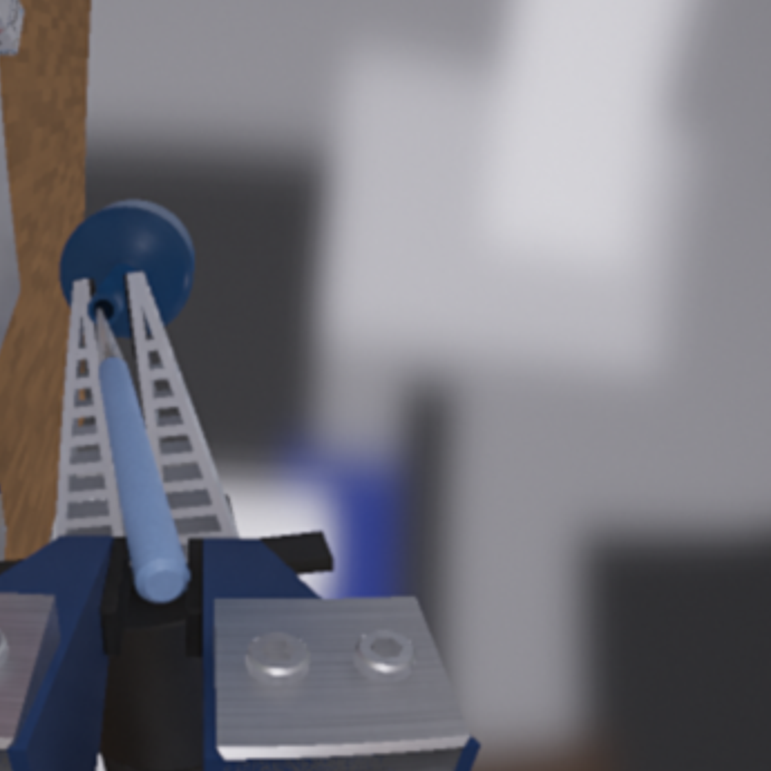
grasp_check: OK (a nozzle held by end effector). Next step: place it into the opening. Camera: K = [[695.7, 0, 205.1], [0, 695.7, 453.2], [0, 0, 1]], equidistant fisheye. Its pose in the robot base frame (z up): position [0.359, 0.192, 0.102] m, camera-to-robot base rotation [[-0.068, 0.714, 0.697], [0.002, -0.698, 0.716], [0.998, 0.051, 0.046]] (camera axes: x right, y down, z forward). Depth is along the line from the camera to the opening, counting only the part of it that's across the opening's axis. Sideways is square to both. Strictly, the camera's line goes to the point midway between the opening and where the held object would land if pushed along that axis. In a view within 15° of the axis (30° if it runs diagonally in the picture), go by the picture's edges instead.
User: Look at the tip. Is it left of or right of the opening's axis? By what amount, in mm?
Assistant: Left, 0.9 mm

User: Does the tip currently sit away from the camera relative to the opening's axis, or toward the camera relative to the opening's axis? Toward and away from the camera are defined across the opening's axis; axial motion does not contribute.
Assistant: Toward

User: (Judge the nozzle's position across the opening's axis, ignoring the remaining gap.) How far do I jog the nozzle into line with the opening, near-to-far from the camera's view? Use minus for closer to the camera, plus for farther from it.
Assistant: +1.2 mm

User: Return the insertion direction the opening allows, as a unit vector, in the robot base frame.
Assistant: [0.33, 0.95, 0.02]

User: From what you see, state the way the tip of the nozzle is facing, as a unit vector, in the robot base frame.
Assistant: [0.31, 0.93, -0.18]

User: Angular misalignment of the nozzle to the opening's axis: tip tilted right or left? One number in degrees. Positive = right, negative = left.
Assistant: -10.1

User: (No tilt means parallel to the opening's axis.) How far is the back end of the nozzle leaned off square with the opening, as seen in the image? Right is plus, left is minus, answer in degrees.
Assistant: 10.1°

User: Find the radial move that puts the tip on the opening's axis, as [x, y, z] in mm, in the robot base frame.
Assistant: [1.4, -0.5, 0.2]
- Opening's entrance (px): x=103, y=310
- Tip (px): x=99, y=310
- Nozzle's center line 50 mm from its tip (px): x=112, y=368
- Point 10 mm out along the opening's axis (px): x=98, y=318
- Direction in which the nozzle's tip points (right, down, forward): [-0.20, -0.44, 0.88]
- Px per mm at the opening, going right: 3.4
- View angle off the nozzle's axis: 14.6°
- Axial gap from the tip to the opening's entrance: 7.0 mm
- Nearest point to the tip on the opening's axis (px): x=99, y=316
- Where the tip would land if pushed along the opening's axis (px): x=102, y=305
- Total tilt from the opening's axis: 11.4°
